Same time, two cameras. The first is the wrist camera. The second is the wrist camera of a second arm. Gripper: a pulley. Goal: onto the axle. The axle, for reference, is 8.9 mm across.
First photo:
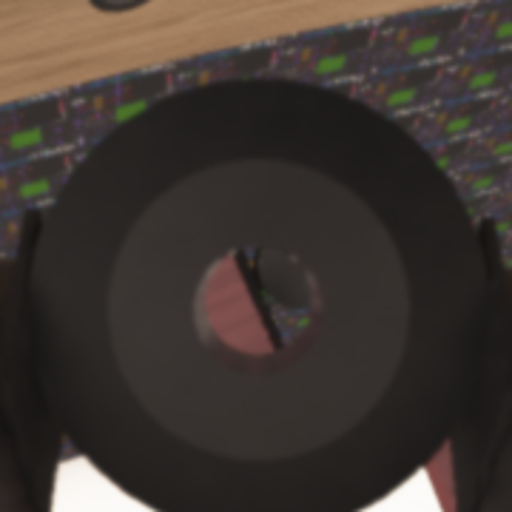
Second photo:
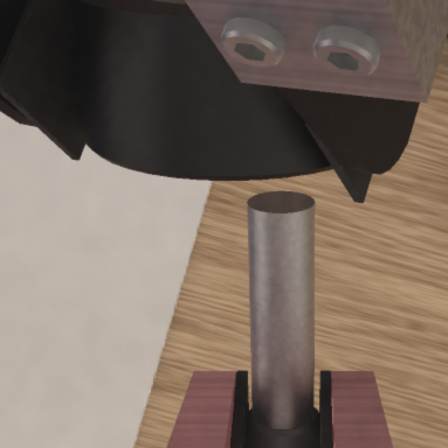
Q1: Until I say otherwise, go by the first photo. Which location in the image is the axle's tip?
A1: (300, 268)
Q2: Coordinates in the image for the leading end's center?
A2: (258, 300)
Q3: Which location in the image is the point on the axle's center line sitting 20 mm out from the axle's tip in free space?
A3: (309, 271)
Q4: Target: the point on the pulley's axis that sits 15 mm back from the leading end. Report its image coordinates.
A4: (258, 308)
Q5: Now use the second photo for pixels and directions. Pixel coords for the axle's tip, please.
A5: (281, 201)
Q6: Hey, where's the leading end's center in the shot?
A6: (238, 135)
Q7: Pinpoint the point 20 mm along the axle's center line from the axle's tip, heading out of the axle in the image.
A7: (279, 48)
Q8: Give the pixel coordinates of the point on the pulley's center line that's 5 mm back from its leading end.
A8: (237, 96)
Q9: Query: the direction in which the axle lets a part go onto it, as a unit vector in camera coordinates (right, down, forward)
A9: [0.00, 0.91, 0.41]
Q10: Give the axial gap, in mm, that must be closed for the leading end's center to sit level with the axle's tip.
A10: 9 mm
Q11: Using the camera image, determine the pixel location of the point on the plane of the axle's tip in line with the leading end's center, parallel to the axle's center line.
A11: (239, 204)
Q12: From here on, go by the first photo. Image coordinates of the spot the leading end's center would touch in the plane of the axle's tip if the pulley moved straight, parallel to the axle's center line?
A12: (258, 296)
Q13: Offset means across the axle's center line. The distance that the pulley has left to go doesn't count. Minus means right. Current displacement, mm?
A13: 5 mm
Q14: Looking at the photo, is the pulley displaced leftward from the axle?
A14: Yes
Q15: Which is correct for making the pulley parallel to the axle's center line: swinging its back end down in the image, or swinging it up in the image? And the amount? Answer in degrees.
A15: 0.0°
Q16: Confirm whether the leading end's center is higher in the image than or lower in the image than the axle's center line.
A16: Lower
